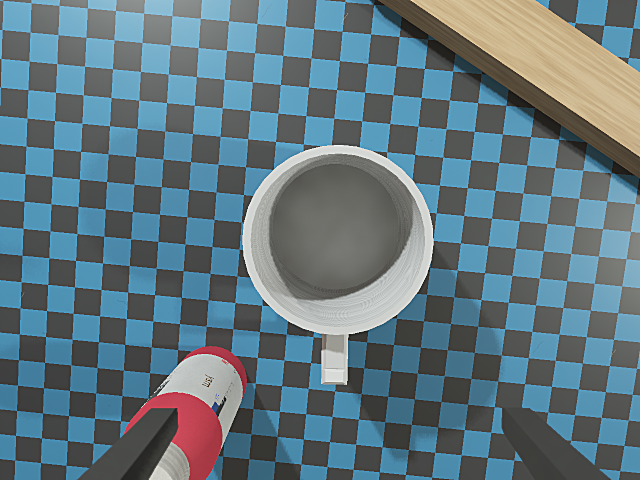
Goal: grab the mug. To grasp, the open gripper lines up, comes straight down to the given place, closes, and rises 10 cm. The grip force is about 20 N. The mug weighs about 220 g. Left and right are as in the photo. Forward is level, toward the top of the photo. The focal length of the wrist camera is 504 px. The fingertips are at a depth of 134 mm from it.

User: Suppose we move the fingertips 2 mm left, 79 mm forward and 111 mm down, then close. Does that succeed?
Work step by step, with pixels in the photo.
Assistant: Open fingertips: (239, 151) and (422, 149)
Their height above the table: 57 mm
Way in: clear.
The fingers overlap it by 29 mm from their tips.
They meet a corner or a slope.
That's too steep for friction to hold.
Answer: No
